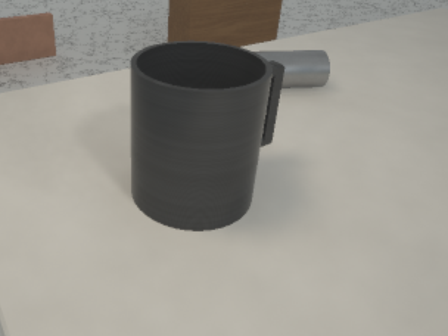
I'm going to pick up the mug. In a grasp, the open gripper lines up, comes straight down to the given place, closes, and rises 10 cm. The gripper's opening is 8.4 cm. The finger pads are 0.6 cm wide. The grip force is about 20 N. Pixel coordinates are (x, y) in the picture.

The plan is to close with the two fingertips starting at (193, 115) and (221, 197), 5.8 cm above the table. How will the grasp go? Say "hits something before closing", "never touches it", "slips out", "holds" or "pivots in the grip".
holds
